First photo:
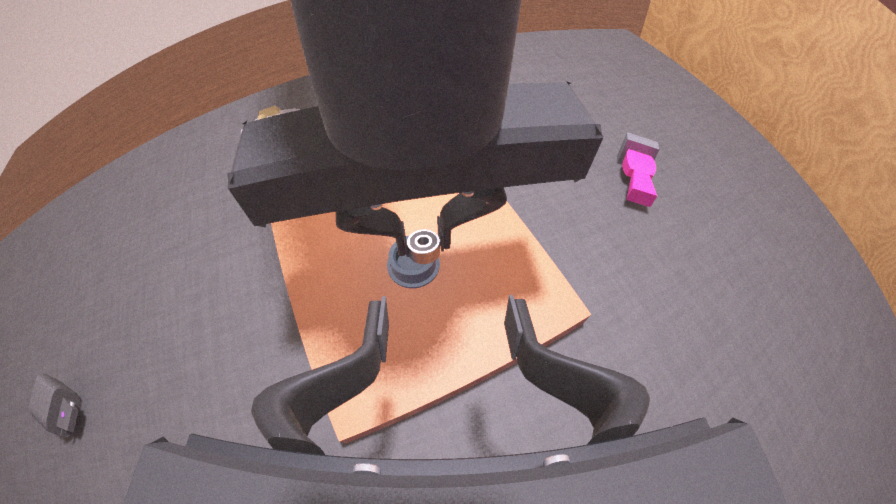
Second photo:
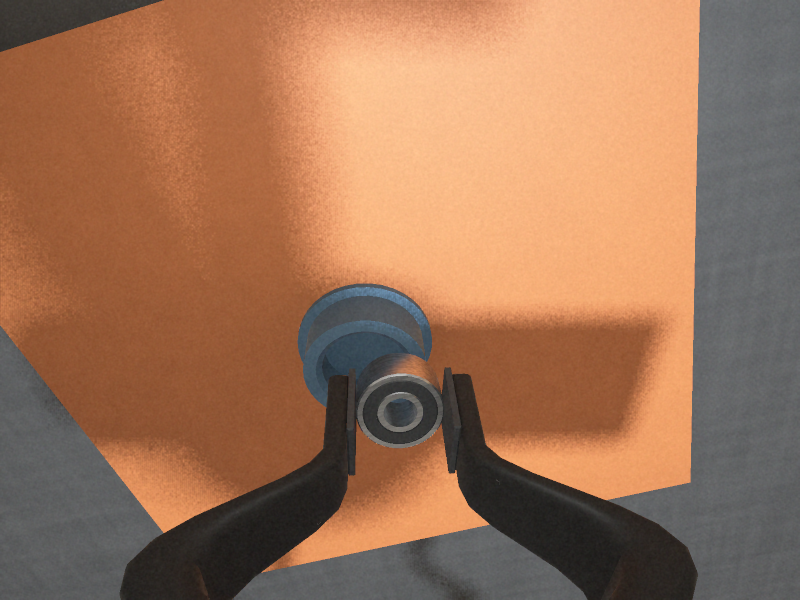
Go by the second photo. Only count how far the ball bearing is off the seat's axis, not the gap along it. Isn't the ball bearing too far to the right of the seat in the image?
Yes
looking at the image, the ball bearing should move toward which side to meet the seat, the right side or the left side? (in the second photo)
the left side
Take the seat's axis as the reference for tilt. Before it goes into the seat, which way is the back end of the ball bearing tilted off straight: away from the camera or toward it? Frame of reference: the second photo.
The back end is tilted 9° toward the camera.
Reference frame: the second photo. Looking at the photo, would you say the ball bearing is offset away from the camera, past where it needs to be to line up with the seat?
Yes
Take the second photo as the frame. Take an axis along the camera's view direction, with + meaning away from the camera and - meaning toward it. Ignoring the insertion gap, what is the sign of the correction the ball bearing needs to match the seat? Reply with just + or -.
-
